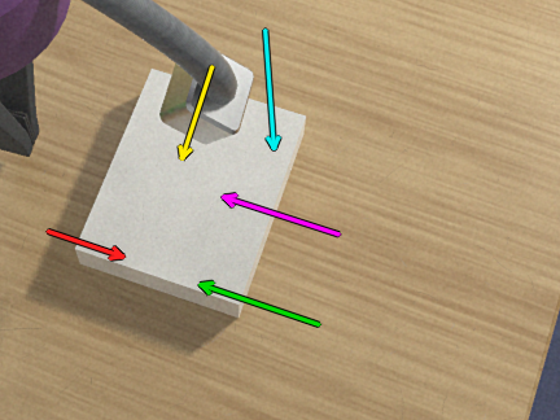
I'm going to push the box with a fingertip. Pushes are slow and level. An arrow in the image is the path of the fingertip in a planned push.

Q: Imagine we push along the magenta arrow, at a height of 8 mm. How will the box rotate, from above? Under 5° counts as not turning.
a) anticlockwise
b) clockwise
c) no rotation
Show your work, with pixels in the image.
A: The push goes from (338, 234) to (224, 197).
In the image, it goes mostly left.
The center of mass is at (193, 189).
The push's line passes through the center of mass.
Pushing left, through the center of mass, slides it with almost no turn.
Answer: c
